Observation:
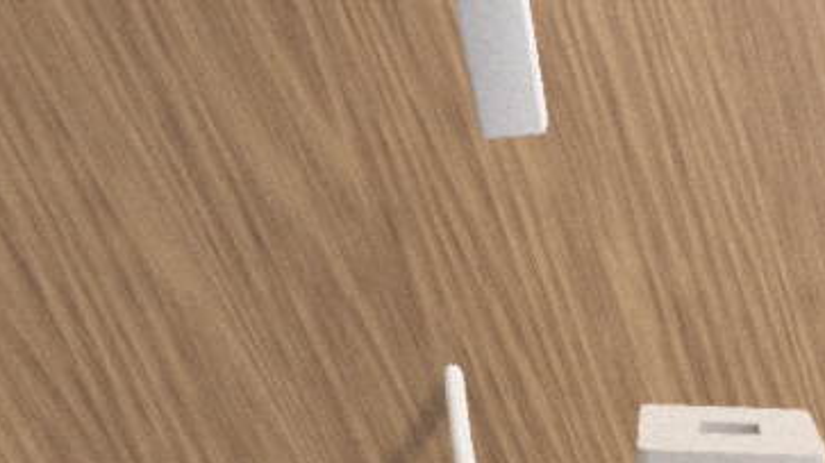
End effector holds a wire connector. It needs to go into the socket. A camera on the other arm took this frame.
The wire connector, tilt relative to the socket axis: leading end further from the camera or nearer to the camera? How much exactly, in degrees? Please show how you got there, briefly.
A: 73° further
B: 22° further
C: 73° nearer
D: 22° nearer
If it were straight, the wire connector would be seen about 89° from end-on
It's seen about 67° from end-on
Its back end leans 89 - 67 = 22° nearer to the camera, so its leading end points further from the camera
=> B
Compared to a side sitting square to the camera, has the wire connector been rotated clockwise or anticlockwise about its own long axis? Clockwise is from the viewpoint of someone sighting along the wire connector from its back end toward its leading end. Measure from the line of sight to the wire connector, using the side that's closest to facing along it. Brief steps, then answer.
Across its leading end, its midline runs from x=484, y=132 to x=546, y=126
Square to the camera, that would run from x=484, y=133 to x=546, y=124
So it's rolled about 8° clockwise
=> Clockwise
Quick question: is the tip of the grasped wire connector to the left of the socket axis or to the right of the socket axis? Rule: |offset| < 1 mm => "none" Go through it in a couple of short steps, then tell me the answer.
Leading end at x=515, y=129, socket at x=728, y=428
Gap along the axis ≈ 30.9 mm
Pushed straight in, it lands at x=522, y=402
Its miss has a component of 206.2 px to the left
Scale that way ≈ 8.25 px/mm
Offset = 206.2 / 8.25 = 25.0 mm
=> Left
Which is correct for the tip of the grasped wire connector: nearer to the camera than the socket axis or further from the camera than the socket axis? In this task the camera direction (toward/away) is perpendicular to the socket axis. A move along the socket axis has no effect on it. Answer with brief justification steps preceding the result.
Leading end at x=515, y=129, socket at x=728, y=428
Gap along the axis ≈ 30.9 mm
Pushed straight in, it lands at x=522, y=402
Its miss has a component of 20.3 px further from the camera
Scale that way ≈ 2.27 px/mm
Offset = 20.3 / 2.27 = 8.9 mm
=> Further
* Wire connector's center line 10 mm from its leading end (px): x=497, y=32
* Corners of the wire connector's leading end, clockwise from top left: x=485, y=123, x=547, y=117, x=545, y=135, x=482, y=141
